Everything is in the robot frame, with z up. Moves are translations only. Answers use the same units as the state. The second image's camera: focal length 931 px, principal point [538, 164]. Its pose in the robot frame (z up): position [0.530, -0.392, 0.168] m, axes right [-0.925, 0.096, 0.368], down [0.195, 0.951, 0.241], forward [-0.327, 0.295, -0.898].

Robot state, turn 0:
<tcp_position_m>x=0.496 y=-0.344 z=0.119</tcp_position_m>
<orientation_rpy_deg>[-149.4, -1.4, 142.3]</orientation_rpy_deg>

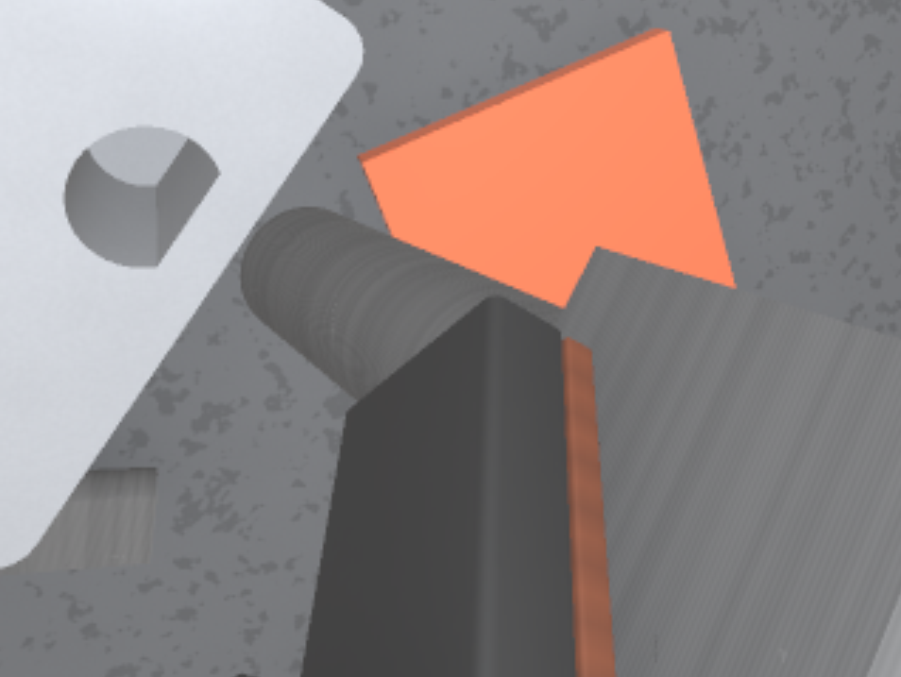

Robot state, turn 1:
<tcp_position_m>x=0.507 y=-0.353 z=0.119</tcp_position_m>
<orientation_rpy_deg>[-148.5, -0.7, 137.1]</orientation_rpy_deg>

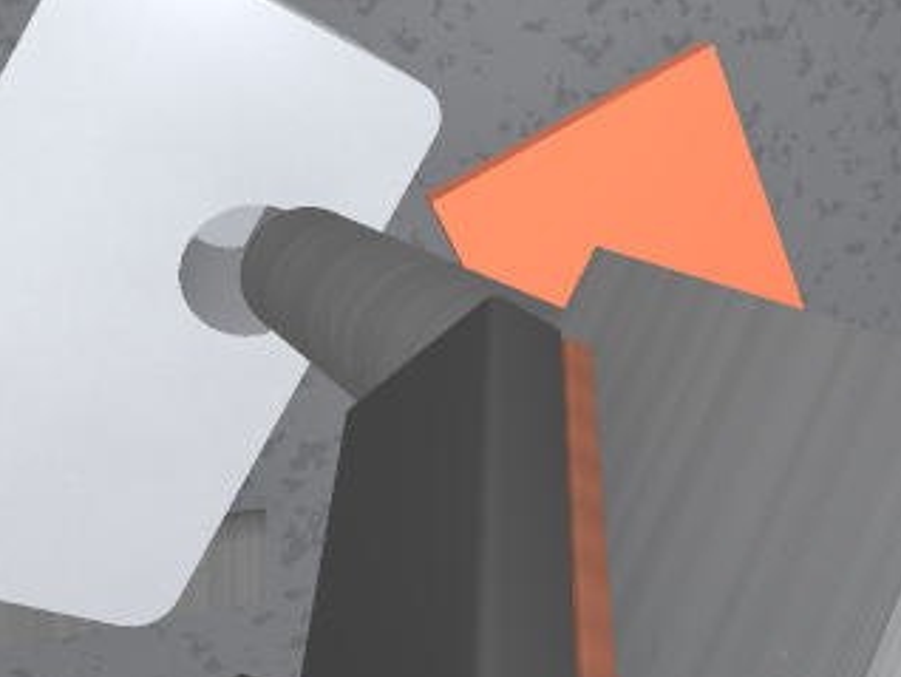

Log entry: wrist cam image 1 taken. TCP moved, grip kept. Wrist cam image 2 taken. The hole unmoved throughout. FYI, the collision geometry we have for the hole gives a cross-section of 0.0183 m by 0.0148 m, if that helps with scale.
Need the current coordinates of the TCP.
x=0.507 y=-0.353 z=0.119
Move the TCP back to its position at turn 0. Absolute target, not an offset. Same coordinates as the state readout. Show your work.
Now at x=0.507 y=-0.353 z=0.119
Move by x=-0.011 y=0.009 z=0.000
x: 0.507 - 0.011 = 0.496
y: -0.353 + 0.009 = -0.344
z: 0.119 + 0.000 = 0.119
Answer: x=0.496 y=-0.344 z=0.119
